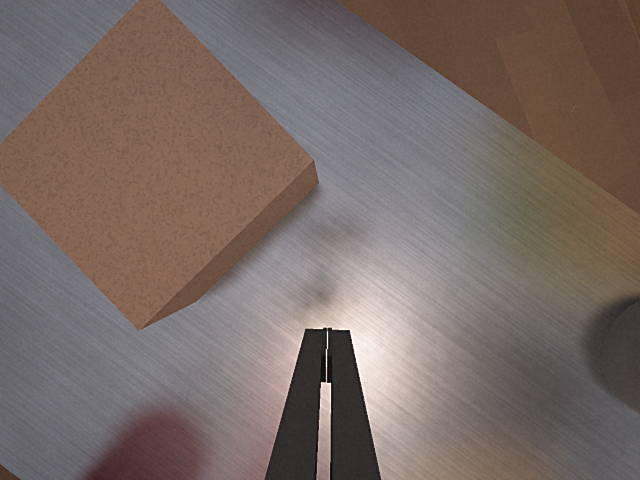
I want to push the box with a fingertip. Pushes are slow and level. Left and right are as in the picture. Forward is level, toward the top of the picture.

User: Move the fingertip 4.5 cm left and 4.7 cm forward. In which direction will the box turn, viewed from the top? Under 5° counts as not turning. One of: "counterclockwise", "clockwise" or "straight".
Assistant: straight
